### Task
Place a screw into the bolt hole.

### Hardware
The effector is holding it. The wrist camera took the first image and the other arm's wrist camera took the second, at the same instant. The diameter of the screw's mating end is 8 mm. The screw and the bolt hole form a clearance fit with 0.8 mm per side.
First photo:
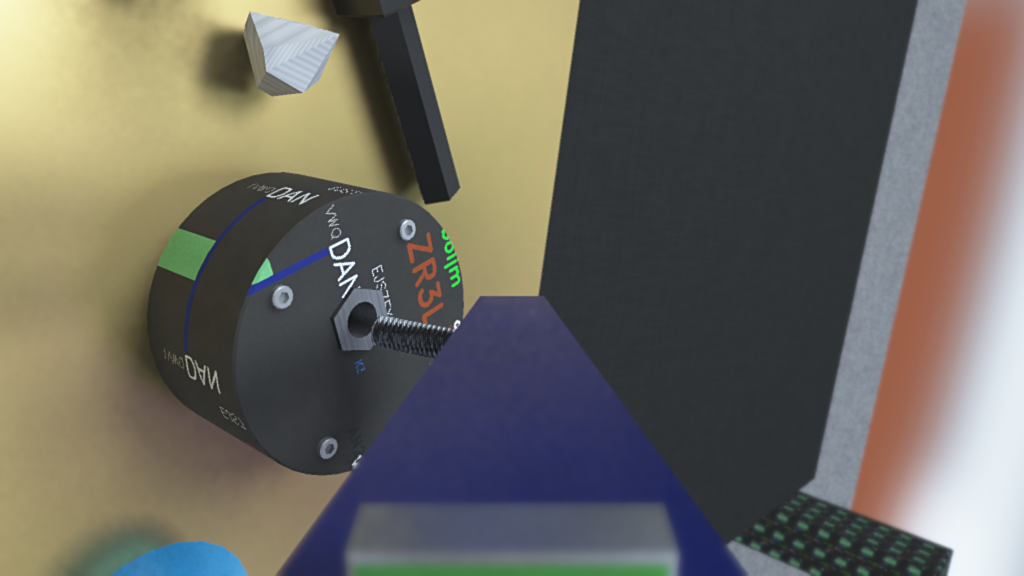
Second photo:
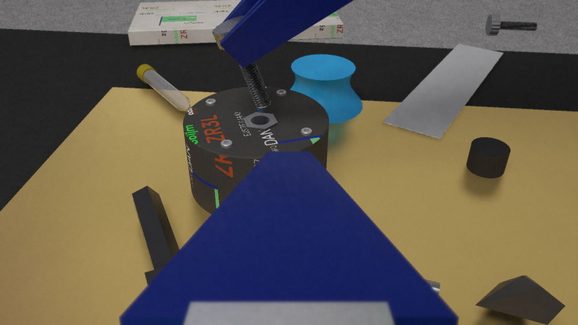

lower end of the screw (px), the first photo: [378, 330]
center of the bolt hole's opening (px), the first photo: [362, 319]
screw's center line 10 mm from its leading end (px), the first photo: [415, 337]
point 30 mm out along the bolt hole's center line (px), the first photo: [447, 351]
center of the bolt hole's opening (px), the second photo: [260, 120]
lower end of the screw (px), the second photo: [263, 104]
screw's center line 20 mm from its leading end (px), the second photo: [249, 69]
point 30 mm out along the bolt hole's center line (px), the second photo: [258, 64]
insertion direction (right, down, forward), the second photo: [-0.01, 0.83, 0.56]
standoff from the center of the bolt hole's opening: 8.7 mm
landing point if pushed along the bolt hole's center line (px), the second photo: [264, 120]
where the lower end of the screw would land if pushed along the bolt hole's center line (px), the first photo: [356, 322]
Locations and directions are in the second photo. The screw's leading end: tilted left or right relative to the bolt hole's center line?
right
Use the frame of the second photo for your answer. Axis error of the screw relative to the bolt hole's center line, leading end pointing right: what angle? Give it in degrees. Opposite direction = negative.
18
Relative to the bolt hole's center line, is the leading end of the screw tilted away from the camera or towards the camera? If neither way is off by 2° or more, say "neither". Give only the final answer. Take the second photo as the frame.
neither
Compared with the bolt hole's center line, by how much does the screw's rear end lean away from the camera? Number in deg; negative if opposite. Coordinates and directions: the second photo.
1
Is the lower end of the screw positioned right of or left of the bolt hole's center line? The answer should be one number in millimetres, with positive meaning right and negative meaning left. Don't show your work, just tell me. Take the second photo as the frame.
2.0
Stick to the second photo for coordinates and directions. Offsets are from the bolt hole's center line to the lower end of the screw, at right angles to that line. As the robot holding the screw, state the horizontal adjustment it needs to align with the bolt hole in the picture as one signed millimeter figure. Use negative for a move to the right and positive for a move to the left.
+2.0 mm
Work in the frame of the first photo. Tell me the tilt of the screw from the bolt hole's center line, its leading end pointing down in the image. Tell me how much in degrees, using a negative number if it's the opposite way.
8
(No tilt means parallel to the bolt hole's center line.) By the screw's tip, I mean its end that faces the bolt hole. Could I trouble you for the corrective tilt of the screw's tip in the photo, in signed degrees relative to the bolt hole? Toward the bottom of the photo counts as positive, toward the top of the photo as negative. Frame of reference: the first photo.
-8°
